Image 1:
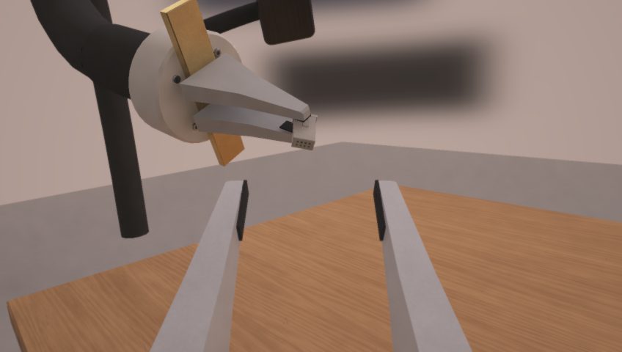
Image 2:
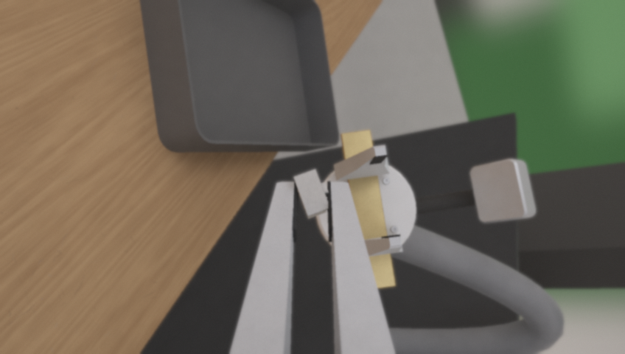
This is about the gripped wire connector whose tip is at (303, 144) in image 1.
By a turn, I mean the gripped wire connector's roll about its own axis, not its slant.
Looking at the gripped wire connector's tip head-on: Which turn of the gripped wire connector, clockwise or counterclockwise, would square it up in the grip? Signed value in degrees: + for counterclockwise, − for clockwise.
20

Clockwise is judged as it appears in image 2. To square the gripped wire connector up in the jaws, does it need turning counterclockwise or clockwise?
Clockwise

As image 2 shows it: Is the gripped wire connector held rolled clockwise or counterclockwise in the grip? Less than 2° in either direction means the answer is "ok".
Counterclockwise

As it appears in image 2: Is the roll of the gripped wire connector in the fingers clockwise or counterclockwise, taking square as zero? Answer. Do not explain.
Counterclockwise
